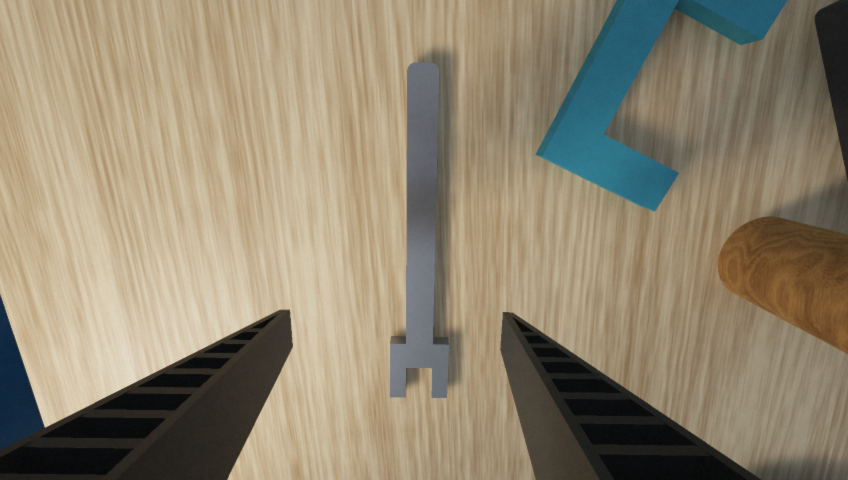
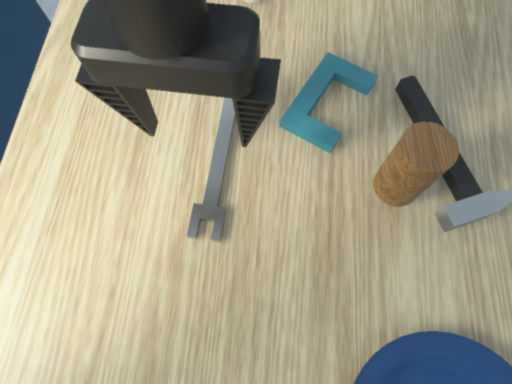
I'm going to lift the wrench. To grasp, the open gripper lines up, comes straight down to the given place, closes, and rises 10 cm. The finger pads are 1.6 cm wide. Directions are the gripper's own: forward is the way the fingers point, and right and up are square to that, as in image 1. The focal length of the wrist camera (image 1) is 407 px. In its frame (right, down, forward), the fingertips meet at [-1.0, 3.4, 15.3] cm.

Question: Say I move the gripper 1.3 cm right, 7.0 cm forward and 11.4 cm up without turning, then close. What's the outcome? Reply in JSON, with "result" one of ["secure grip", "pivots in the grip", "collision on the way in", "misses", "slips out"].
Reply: {"result": "misses"}

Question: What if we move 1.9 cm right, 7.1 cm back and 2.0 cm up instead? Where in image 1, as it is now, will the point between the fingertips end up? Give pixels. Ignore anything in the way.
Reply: [467, 410]

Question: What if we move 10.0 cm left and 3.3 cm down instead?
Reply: [145, 402]
